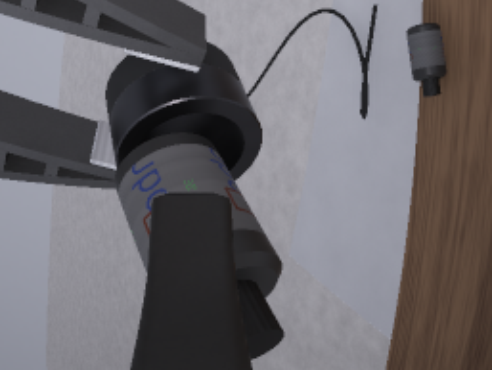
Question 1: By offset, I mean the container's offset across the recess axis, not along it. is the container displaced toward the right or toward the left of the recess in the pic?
toward the left
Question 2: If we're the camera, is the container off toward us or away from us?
toward us
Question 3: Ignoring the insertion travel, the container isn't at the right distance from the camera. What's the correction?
Move it farther from the camera.
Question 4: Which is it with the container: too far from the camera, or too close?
Too close to the camera, 1 mm.
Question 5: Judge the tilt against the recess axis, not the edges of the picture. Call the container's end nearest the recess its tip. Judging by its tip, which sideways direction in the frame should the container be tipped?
Right
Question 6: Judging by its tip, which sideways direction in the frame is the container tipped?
Left
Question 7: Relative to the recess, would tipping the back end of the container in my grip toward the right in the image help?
No
